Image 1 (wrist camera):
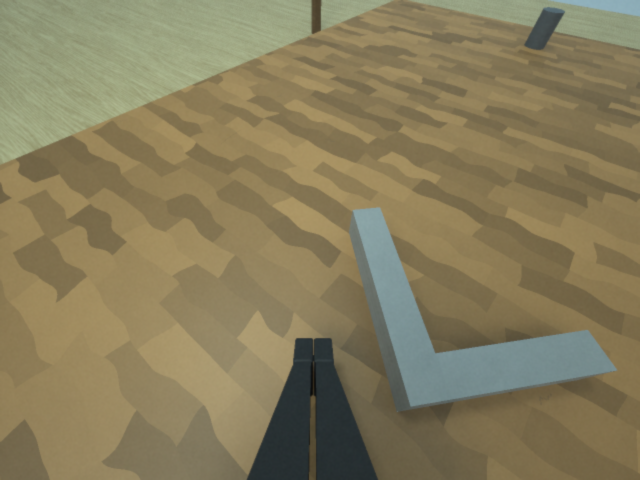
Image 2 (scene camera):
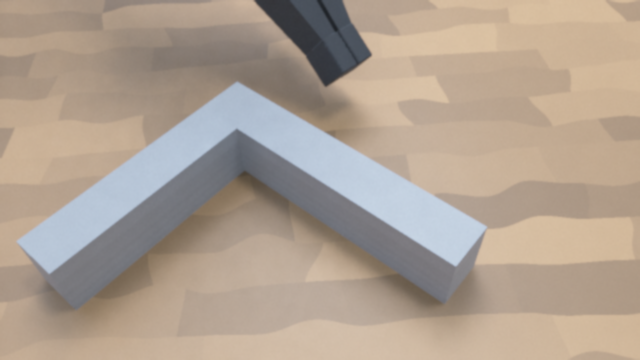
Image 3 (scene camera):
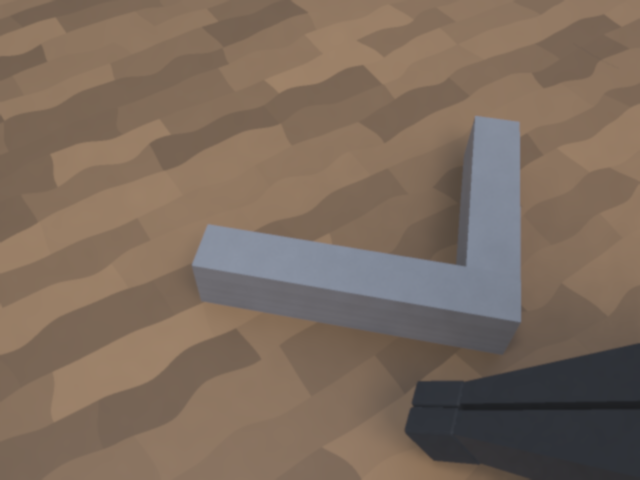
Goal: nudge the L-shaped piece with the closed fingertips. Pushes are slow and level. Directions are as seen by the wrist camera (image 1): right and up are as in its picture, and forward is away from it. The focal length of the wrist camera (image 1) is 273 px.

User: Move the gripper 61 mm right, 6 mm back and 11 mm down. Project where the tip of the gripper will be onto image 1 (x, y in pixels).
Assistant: (455, 385)

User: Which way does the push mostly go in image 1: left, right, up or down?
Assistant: right

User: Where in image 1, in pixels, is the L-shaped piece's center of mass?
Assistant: (433, 321)

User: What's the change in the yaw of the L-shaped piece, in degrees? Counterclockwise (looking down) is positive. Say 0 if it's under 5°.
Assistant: 22

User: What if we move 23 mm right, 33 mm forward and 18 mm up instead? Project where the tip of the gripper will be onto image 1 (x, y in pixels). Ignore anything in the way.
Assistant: (355, 299)

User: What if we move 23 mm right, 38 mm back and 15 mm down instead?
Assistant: (383, 454)

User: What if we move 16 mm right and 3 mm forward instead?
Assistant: (347, 351)

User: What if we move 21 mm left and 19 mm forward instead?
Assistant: (274, 339)

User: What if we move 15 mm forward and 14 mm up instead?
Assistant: (314, 315)

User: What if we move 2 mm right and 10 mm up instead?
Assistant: (318, 333)
